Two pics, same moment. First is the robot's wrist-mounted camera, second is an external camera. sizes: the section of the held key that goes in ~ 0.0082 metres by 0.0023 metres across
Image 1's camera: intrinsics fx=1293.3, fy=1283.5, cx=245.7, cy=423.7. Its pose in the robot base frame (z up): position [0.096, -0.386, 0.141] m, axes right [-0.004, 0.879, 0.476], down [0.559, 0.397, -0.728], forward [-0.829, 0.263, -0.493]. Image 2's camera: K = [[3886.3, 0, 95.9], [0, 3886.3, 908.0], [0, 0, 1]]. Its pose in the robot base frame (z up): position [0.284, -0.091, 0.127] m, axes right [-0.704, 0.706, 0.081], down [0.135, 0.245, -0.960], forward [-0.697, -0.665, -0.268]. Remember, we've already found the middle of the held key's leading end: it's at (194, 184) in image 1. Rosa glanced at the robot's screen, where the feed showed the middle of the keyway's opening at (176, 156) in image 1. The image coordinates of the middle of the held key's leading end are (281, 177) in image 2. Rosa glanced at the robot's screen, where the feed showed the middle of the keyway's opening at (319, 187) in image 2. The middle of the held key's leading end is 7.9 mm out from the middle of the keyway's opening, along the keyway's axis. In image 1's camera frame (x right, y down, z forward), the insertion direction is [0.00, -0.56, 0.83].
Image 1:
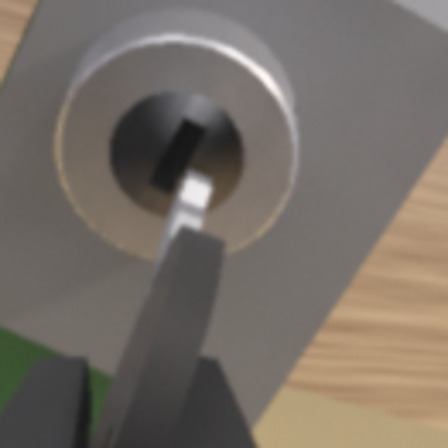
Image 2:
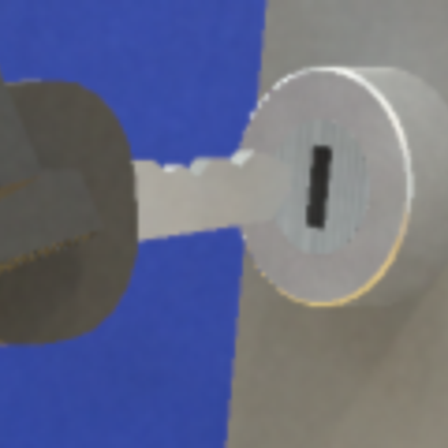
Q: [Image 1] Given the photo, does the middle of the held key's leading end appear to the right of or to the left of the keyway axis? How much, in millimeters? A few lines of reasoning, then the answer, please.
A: Tip at (194, 184), keyway at (176, 156)
Gap along the axis ≈ 7.9 mm
Pushed straight in, it lands at (196, 154)
Its miss has a component of 19.5 px right
Scale that way ≈ 9.64 px/mm
Offset = 19.5 / 9.64 = 2.0 mm
So: Right, 2.0 mm
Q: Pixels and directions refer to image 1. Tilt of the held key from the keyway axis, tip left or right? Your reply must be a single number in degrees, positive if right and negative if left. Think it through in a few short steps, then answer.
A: Tip at (194, 184)
30 mm back along its center line: (150, 357)
If it were straight, that would be at (179, 335)
The difference has a component of 26.6 px left
At about 12.51 px/mm, that's 26.6 / 12.51 = 2.1 mm
Its tail end leans asin(2.1 / 30) = 4° that way, so its tip points right
So: 4
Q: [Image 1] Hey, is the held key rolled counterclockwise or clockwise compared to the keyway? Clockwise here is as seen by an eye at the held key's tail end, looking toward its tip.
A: Counterclockwise
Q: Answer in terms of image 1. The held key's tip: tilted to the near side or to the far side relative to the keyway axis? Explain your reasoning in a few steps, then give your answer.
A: If it were straight, the held key would be seen about 24° from end-on
It's seen about 28° from end-on
Its tail end leans 28 - 24 = 4° to the far side, so its tip points to the near side
So: Near side
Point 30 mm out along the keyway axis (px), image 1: (159, 292)
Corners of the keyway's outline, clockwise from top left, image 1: (183, 115), (208, 128), (170, 196), (146, 184)
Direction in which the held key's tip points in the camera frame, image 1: [0.08, -0.61, 0.78]
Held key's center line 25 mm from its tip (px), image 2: (107, 202)
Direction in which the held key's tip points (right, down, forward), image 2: [0.73, -0.22, 0.64]
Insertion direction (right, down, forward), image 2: [0.70, -0.14, 0.70]
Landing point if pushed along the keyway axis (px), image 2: (332, 176)
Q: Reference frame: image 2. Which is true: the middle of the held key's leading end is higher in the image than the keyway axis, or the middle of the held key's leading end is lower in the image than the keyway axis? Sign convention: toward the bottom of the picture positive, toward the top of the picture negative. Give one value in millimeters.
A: -1.0
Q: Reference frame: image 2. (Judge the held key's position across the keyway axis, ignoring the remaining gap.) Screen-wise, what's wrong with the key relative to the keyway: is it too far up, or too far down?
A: It's too far up on the screen.
